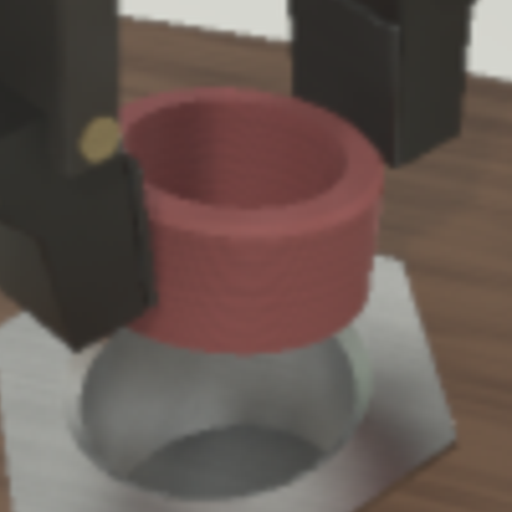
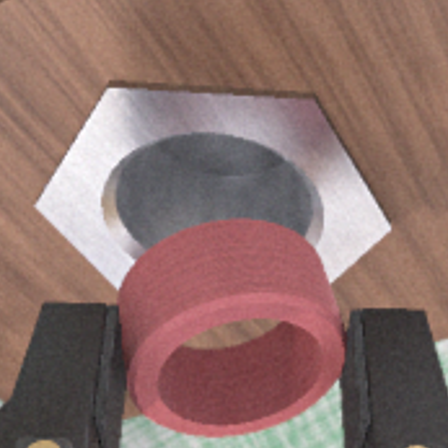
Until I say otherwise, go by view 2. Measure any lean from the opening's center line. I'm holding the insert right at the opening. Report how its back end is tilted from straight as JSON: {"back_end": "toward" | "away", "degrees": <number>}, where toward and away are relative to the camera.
{"back_end": "toward", "degrees": 5}
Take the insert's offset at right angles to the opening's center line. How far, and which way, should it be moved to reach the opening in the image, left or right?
3.0 mm left
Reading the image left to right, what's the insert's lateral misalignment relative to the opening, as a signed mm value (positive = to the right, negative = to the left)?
+3.0 mm
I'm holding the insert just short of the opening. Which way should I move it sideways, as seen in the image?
Left.
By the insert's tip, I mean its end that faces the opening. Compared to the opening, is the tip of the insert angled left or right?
Left.
